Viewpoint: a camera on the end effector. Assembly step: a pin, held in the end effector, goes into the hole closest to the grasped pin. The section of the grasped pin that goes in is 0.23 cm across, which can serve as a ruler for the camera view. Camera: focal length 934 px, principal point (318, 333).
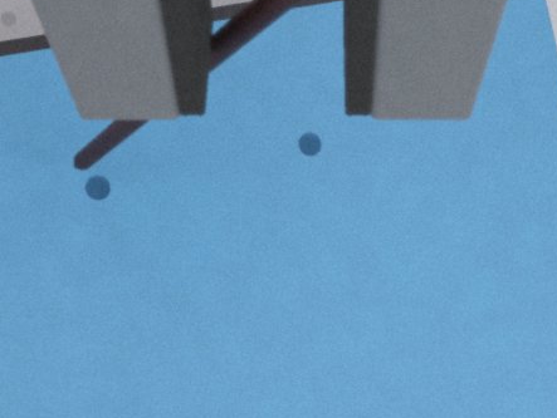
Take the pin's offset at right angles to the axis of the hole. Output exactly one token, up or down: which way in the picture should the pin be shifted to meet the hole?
down

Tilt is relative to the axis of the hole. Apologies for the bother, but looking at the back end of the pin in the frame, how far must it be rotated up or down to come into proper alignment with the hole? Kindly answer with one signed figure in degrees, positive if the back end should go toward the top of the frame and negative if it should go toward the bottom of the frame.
-2.6°

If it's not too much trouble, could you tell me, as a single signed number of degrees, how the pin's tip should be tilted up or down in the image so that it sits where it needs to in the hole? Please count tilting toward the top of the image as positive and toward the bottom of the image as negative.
+2.6°

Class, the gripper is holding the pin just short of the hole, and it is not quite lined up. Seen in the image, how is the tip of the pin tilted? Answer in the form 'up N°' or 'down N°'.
down 2.6°

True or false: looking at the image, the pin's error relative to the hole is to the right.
False

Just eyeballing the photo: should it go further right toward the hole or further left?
It should go further right.

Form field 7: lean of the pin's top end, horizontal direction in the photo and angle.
Right, 14.6°
